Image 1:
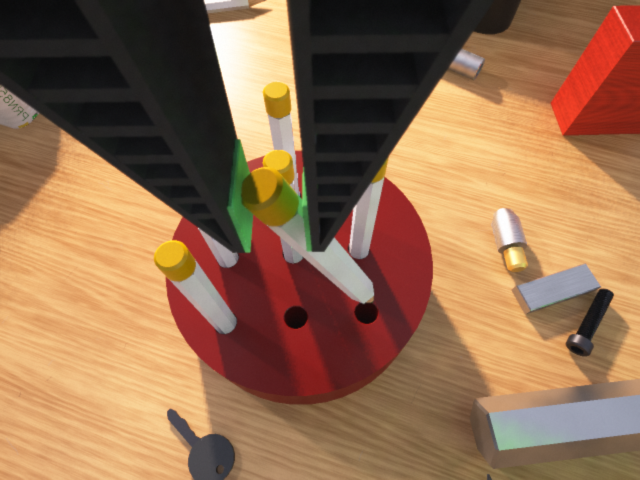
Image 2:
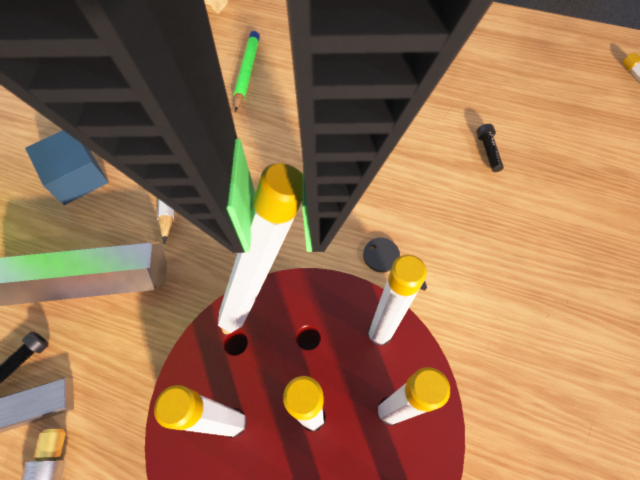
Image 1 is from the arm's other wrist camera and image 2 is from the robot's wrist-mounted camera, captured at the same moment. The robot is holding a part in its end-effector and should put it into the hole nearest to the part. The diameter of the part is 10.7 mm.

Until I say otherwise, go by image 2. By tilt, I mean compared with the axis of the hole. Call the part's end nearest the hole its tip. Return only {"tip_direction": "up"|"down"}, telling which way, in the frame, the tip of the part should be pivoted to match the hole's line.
{"tip_direction": "up"}
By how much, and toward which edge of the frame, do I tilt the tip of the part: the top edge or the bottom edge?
4.3° toward the top edge
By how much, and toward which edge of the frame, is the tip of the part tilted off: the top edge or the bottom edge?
4.3° toward the bottom edge
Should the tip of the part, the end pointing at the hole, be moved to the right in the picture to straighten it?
Yes
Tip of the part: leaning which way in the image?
Left
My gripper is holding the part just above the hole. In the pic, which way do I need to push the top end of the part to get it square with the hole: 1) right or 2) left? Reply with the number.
2
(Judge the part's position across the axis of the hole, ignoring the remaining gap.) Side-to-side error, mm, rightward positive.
-1 mm
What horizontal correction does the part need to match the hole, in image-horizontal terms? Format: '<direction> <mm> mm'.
right 1 mm
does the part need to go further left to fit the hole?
no
